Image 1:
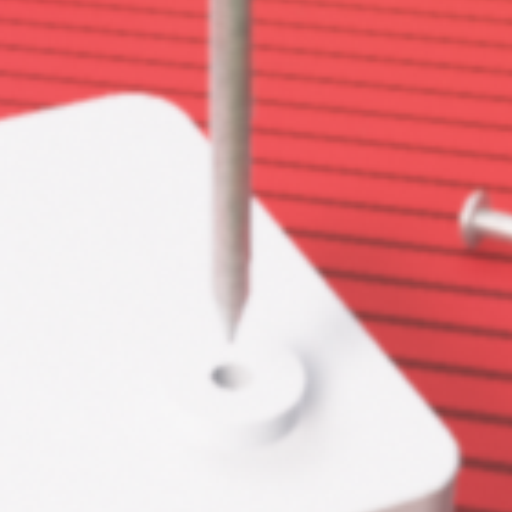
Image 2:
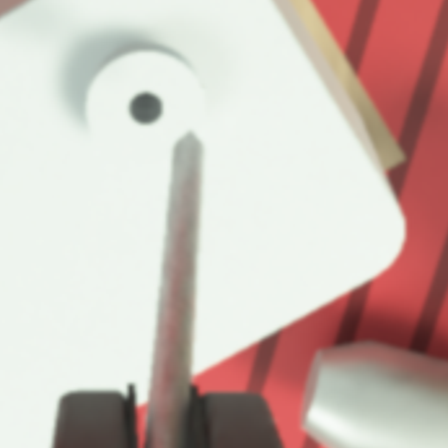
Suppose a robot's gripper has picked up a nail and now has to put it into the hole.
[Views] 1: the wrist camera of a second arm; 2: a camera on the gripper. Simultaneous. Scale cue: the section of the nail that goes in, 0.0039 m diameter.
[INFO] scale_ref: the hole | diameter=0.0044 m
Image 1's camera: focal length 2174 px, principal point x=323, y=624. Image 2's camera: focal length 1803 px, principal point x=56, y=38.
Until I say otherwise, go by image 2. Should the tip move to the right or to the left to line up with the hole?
left
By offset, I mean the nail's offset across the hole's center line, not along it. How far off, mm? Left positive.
-5.0 mm
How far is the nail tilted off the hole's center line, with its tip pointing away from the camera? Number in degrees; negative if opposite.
-1
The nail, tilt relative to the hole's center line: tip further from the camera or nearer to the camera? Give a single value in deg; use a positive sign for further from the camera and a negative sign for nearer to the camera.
-1
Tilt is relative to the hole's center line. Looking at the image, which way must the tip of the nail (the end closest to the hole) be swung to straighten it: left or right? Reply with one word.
left
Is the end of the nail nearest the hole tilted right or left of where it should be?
right
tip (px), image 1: x=230, y=342
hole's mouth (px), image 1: x=232, y=376
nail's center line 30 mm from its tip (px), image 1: x=232, y=56
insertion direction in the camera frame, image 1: [-0.06, 0.70, 0.71]
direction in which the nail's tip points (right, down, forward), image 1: [-0.03, 0.76, 0.65]
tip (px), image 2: x=190, y=131
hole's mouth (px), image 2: x=145, y=108
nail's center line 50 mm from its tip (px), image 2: x=174, y=338
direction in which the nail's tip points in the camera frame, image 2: [0.10, -0.34, 0.94]
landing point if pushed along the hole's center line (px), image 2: x=186, y=107
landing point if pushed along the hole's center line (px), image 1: x=228, y=408
